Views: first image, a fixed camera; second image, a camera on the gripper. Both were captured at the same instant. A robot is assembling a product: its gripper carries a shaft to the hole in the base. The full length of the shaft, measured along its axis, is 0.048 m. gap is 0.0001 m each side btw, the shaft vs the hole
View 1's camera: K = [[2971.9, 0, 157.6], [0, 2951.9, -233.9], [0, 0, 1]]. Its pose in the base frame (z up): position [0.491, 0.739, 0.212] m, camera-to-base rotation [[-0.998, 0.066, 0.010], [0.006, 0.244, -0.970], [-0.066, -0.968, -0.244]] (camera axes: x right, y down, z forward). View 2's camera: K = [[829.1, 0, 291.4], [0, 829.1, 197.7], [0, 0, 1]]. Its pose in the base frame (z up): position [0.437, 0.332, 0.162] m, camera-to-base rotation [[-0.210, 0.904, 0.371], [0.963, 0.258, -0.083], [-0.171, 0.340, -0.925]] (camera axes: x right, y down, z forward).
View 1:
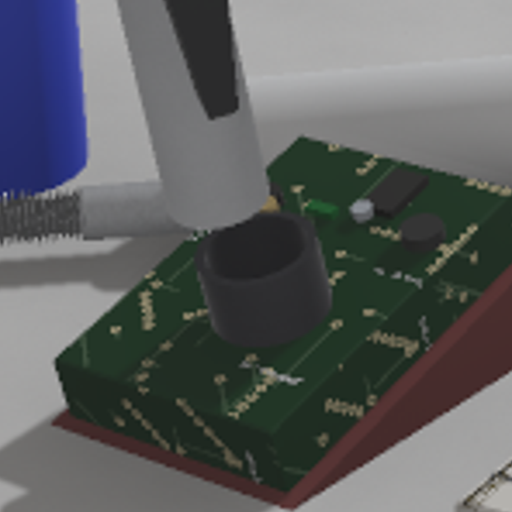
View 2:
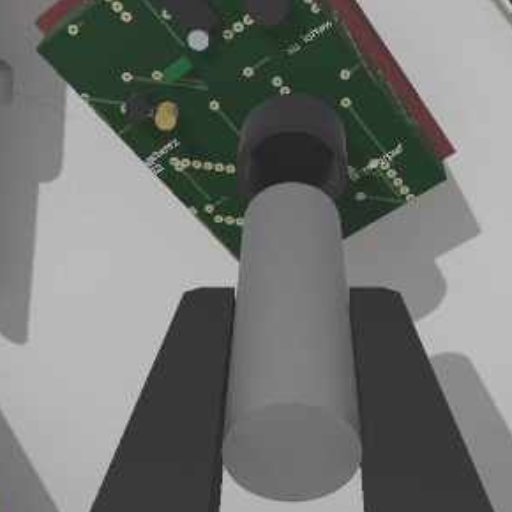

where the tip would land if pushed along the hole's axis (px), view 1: (234, 255)
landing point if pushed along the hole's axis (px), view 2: (293, 190)
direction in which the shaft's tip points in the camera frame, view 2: [0.00, -0.51, 0.86]
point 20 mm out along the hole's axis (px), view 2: (289, 240)
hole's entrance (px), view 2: (291, 172)
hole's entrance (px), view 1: (255, 247)
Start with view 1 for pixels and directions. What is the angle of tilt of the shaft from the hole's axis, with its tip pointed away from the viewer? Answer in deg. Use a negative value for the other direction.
1
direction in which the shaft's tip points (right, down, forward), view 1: [0.20, 0.88, 0.43]
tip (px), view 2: (291, 224)
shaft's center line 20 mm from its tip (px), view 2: (291, 300)
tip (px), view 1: (218, 198)
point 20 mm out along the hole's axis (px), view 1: (226, 139)
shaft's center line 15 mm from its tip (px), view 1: (199, 116)
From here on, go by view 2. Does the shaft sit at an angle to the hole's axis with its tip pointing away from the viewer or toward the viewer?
away
